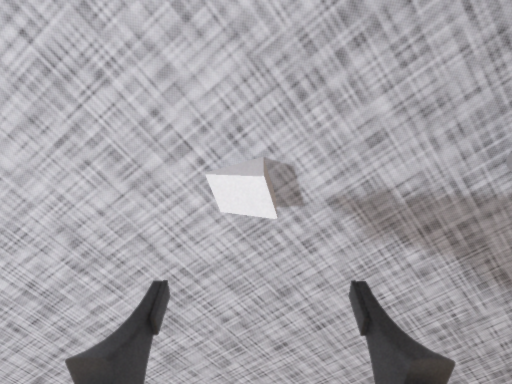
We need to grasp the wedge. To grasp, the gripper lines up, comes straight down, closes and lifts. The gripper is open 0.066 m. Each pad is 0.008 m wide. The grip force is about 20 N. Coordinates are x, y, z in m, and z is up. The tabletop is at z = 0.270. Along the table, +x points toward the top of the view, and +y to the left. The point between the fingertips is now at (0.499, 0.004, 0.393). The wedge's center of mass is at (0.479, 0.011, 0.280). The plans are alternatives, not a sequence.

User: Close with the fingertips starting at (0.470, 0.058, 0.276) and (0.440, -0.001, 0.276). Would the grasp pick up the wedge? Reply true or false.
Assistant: false

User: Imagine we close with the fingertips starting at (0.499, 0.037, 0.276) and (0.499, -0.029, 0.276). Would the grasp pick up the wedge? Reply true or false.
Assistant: false
